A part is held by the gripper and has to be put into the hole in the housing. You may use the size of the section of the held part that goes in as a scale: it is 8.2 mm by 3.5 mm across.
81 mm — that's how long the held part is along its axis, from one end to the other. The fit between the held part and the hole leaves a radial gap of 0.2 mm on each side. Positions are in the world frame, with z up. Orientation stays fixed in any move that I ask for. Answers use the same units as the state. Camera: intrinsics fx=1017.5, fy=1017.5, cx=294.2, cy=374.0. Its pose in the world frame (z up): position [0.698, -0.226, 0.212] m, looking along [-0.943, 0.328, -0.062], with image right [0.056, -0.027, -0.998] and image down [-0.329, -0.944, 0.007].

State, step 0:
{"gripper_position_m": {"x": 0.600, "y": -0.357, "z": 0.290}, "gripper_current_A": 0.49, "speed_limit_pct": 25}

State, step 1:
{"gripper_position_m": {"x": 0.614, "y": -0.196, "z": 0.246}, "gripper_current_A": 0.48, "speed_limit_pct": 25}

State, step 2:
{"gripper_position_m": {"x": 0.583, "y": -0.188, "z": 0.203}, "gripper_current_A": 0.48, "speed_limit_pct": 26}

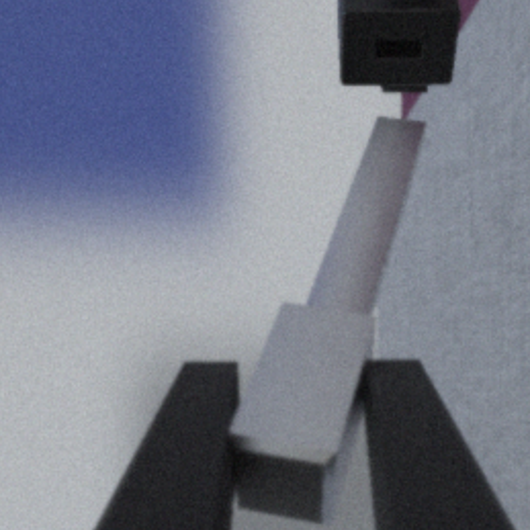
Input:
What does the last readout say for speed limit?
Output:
26%

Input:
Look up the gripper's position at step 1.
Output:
{"x": 0.614, "y": -0.196, "z": 0.246}

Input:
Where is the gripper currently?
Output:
{"x": 0.583, "y": -0.188, "z": 0.203}
